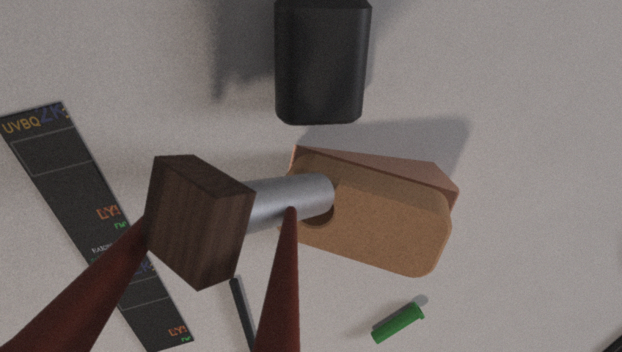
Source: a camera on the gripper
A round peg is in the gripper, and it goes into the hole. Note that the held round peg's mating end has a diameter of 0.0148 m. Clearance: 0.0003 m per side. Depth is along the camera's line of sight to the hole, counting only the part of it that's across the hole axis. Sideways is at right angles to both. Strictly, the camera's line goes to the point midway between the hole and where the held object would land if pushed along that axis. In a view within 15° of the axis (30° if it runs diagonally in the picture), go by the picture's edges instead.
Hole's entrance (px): (313, 209)
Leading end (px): (316, 193)
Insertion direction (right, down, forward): [0.21, -0.41, 0.89]
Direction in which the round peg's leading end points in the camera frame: [0.57, -0.08, 0.82]
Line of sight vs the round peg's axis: 35°
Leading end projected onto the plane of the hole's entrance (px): (318, 188)
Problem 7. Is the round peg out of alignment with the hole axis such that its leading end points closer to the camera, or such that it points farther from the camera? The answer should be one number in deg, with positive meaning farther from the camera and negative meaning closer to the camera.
7
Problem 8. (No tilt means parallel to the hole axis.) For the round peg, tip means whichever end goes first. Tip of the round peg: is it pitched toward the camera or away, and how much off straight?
Away, 7°
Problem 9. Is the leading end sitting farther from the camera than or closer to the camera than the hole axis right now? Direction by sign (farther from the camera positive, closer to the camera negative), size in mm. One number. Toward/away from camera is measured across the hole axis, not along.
-8.5
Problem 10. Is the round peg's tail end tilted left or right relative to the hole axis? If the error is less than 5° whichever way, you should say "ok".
Left
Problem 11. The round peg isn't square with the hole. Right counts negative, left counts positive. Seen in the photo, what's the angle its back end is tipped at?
28°
